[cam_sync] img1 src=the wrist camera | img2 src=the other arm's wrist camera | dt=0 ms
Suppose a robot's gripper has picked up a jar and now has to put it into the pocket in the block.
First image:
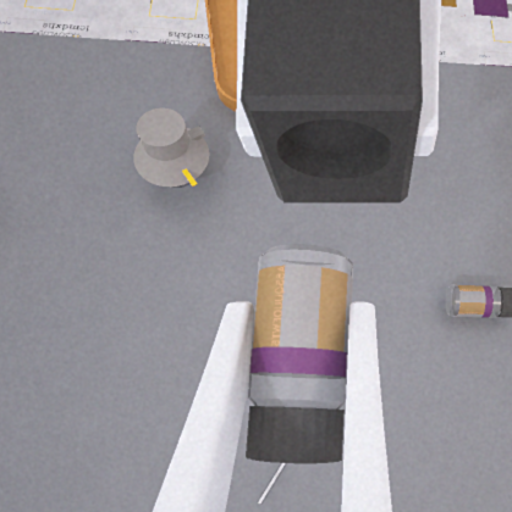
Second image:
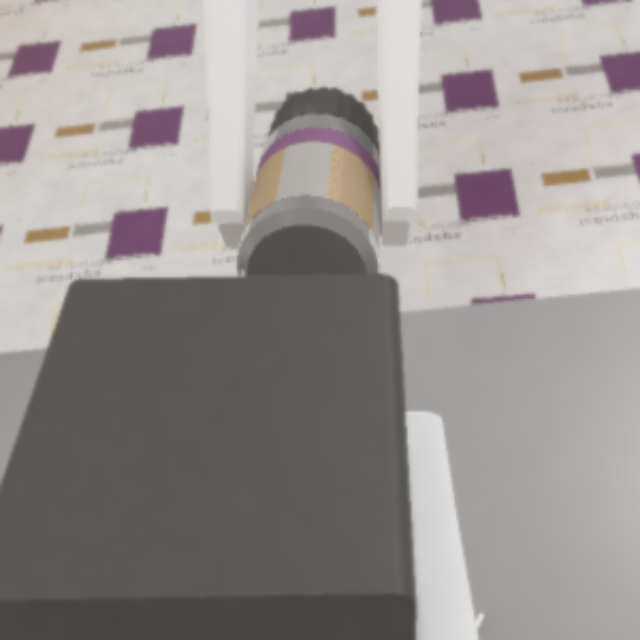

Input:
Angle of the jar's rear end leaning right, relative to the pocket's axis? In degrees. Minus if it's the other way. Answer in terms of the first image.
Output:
-2
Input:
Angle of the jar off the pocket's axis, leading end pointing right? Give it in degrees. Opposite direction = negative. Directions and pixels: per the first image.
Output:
+2
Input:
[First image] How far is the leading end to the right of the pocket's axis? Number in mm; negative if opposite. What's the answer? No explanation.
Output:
-6.7
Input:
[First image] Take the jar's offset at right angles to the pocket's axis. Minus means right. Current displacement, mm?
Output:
6.7 mm
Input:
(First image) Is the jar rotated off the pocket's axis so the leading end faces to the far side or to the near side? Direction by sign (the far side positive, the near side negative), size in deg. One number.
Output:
-3
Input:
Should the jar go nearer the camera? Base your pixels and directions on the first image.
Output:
Yes
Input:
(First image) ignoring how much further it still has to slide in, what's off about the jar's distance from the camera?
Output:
it's too far
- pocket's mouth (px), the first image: (334, 152)
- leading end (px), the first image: (307, 255)
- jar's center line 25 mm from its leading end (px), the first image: (301, 350)
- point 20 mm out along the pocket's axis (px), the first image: (333, 220)
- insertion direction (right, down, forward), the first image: [0.00, -0.97, 0.26]
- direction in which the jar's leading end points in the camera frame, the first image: [0.04, -0.98, 0.20]
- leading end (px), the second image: (307, 277)
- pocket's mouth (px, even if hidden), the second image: (252, 384)
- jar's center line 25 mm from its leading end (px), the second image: (316, 202)
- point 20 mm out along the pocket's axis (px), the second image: (261, 299)
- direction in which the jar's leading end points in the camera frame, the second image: [-0.02, 0.67, -0.75]
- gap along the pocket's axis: 28.8 mm
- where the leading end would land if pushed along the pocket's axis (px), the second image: (300, 395)
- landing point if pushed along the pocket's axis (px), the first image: (310, 156)
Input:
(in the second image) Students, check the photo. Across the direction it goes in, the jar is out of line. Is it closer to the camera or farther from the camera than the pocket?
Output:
Farther
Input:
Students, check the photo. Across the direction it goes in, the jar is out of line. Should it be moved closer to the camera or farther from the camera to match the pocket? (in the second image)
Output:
Closer
